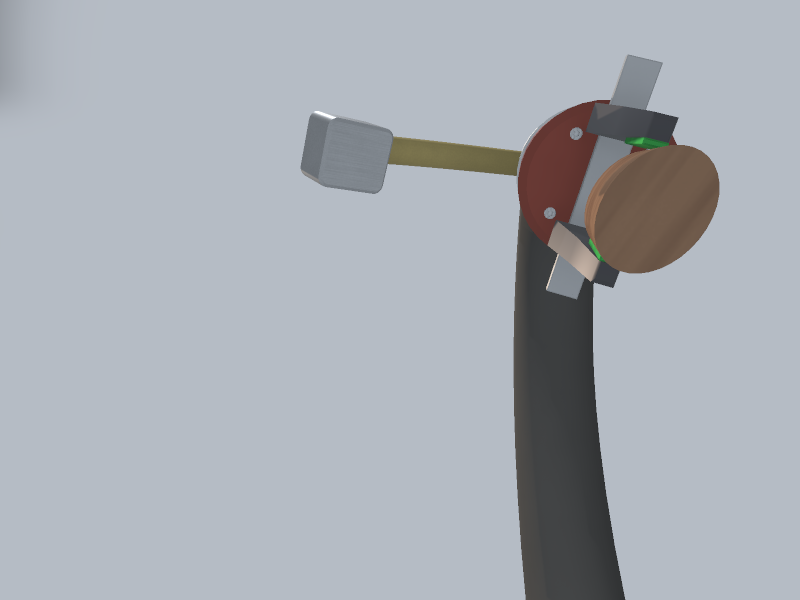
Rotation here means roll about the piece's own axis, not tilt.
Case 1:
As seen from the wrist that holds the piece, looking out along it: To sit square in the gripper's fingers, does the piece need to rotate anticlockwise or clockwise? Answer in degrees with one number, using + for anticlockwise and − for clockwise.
-17

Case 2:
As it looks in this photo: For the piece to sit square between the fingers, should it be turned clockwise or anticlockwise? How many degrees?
17° anticlockwise
